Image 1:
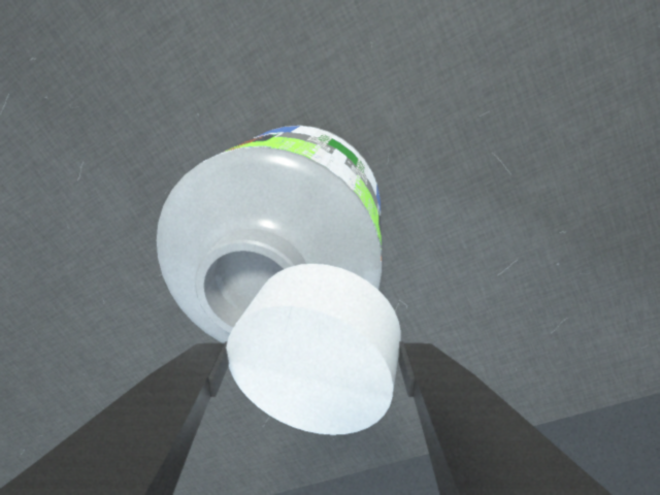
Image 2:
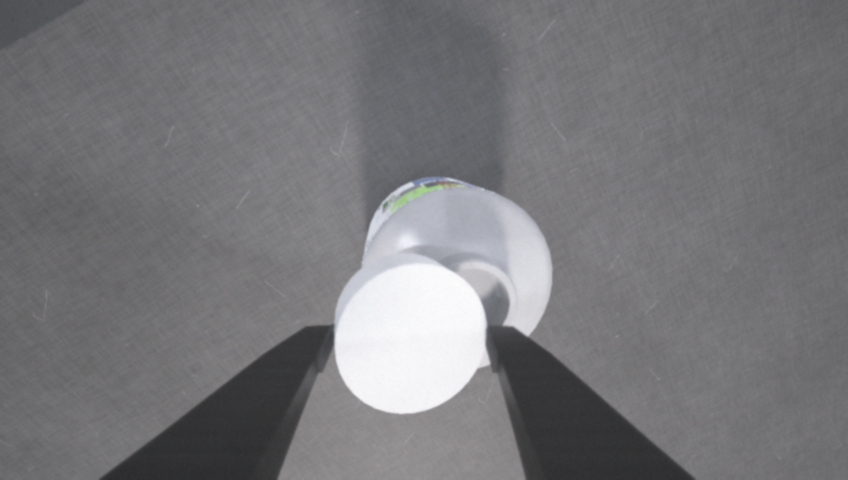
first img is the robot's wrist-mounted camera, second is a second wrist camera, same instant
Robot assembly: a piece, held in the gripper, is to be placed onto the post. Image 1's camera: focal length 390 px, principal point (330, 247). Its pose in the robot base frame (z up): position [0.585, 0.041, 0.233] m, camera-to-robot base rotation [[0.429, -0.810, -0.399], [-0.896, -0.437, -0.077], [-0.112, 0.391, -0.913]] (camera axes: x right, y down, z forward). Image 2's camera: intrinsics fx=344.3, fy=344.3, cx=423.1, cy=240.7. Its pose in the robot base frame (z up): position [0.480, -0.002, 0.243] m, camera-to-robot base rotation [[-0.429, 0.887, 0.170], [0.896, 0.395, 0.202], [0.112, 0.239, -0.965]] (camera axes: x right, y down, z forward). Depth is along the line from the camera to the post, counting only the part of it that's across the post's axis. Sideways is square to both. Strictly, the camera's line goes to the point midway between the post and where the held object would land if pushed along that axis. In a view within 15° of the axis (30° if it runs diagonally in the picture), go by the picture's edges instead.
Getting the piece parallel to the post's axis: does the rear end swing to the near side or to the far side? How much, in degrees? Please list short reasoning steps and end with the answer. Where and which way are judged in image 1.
Leading end at (325, 327)
10 mm back along its center line: (315, 352)
If it were straight, that would be at (320, 350)
The difference has a component of 4.8 px to the far side
At about 3.18 px/mm, that's 4.8 / 3.18 = 1.5 mm
Its rear end leans asin(1.5 / 10) = 9° that way, so its leading end points to the near side
=> near side, 9°
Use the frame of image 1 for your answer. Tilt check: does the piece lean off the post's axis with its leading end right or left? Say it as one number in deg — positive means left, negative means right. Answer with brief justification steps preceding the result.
Leading end at (325, 327)
10 mm back along its center line: (315, 352)
If it were straight, that would be at (320, 350)
The difference has a component of 3.8 px left
At about 3.9 px/mm, that's 3.8 / 3.9 = 1.0 mm
Its rear end leans asin(1.0 / 10) = 6° that way, so its leading end points right
=> -6
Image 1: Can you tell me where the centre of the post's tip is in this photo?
(249, 293)
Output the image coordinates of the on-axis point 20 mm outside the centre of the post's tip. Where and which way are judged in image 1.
(226, 332)
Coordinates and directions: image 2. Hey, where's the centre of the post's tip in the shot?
(470, 307)
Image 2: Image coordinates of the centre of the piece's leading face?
(402, 317)
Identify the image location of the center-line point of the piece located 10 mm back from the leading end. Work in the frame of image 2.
(408, 329)
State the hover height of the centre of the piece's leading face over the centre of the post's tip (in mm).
11.1 mm
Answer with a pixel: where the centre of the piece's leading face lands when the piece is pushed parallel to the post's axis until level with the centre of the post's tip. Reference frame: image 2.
(400, 303)
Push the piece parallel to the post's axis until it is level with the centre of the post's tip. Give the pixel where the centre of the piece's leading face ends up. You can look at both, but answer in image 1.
(330, 306)
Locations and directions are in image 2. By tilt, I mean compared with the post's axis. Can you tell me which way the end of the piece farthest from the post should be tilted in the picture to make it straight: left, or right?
Left
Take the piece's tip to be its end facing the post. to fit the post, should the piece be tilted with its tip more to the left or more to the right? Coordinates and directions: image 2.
right
